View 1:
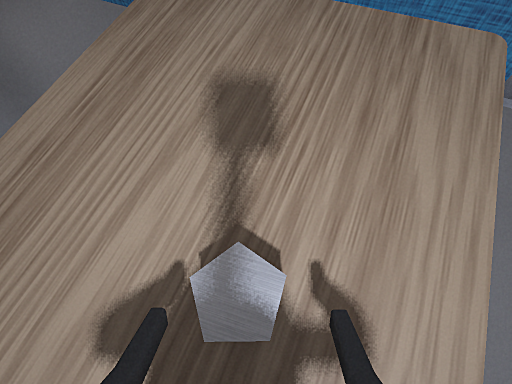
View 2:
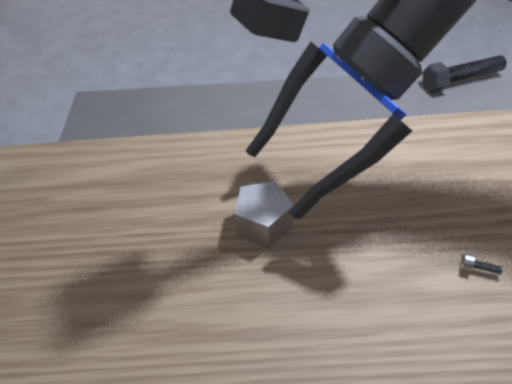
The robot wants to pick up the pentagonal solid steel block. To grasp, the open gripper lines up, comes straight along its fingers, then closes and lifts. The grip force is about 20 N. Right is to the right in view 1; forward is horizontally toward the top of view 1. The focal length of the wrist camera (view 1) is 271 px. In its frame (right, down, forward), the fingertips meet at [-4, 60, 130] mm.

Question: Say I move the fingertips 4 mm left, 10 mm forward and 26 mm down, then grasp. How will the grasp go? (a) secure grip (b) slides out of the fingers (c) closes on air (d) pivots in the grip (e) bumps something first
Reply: a

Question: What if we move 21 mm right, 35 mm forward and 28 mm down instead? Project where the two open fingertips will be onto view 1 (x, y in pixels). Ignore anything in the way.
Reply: [222, 255] and [348, 255]

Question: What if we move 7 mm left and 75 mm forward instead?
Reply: [173, 179] and [304, 178]

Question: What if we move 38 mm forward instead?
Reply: [176, 240] and [321, 240]

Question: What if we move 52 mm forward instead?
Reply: [179, 215] and [319, 214]
